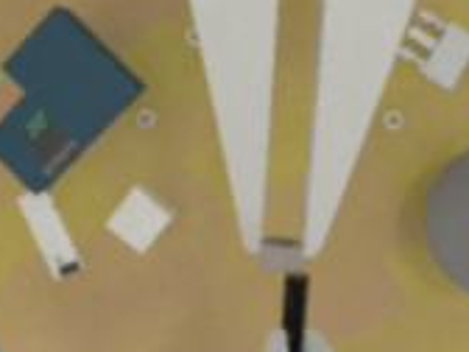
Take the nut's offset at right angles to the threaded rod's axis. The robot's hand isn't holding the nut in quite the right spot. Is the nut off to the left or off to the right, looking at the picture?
It's off to the left.

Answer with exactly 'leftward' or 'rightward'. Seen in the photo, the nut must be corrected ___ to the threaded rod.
rightward

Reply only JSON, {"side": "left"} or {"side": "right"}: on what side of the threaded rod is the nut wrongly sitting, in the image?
{"side": "left"}
